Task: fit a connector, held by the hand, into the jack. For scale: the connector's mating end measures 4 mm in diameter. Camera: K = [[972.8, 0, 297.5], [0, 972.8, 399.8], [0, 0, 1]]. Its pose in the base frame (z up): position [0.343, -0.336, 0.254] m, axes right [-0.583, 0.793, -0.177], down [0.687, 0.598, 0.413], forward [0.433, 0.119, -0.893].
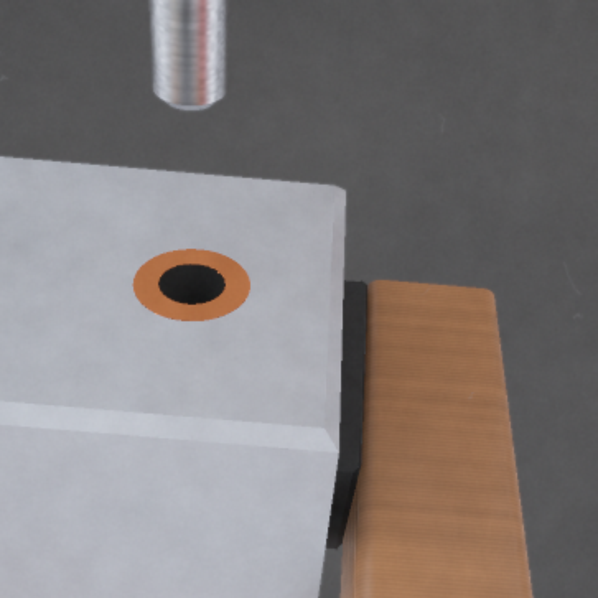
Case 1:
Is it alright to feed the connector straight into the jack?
Yes. It's lined up and straight, so slide it straight in.

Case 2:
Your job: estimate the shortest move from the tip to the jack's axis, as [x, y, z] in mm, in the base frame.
[0.0, 0.0, 0.0]

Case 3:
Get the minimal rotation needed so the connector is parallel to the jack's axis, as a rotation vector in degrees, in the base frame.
[0, 0, 0]

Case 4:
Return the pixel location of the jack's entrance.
[192, 284]

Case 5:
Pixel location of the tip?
[190, 97]

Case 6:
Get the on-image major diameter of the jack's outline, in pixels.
67 px

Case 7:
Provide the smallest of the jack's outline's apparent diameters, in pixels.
41 px

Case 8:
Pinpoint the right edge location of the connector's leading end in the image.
[215, 98]

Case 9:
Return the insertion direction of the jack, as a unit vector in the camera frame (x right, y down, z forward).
[-0.07, 0.71, 0.70]

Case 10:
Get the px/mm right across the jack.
15.9

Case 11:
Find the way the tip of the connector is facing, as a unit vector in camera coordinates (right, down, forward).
[-0.07, 0.71, 0.70]

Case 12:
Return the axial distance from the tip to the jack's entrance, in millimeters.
12.7 mm

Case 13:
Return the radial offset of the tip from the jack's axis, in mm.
0.0 mm
